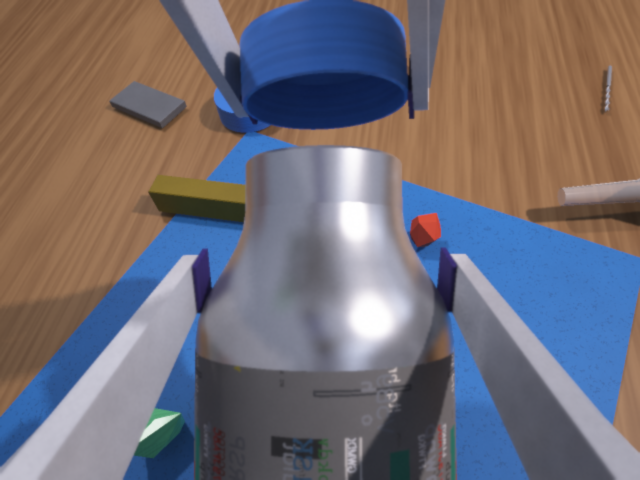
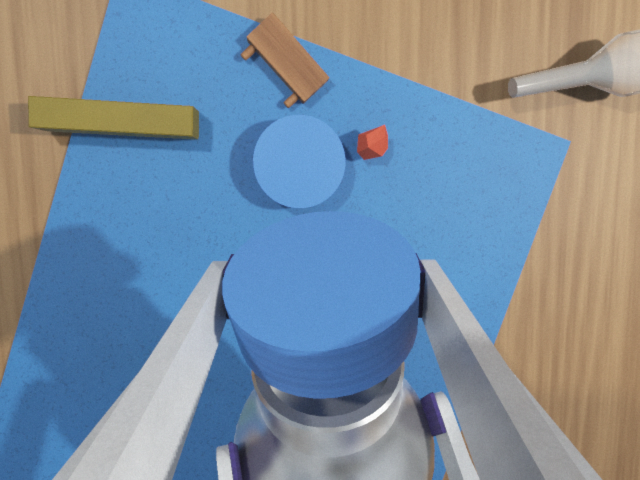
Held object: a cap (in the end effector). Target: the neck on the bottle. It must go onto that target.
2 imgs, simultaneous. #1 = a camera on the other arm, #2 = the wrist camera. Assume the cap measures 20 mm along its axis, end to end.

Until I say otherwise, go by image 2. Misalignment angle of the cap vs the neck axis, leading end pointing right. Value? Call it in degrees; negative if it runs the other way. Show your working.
Leading end at (326, 318)
20 mm back along its center line: (319, 270)
If it were straight, that would be at (323, 270)
The difference has a component of 3.5 px left
At about 3.65 px/mm, that's 3.5 / 3.65 = 1.0 mm
Its back end leans asin(1.0 / 20) = 3° that way, so its leading end points right
So: 3
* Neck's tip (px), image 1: (323, 163)
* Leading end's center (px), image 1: (325, 105)
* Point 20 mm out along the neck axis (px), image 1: (323, 103)
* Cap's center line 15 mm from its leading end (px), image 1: (323, 60)
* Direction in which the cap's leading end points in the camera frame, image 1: [0.05, 1.00, -0.07]
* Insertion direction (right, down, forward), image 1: [0.00, 1.00, -0.05]
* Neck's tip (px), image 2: (327, 358)
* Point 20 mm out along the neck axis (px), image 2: (324, 318)
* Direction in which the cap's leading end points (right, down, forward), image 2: [0.10, 0.76, 0.64]
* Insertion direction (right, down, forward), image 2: [0.05, 0.77, 0.64]
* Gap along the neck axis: 19.4 mm
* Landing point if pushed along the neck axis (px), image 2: (329, 357)
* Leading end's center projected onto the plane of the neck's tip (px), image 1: (325, 163)
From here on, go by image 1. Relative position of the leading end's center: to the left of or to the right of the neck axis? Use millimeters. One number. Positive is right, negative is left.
0.7
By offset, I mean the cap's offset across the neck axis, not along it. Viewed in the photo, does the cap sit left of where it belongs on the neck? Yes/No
No
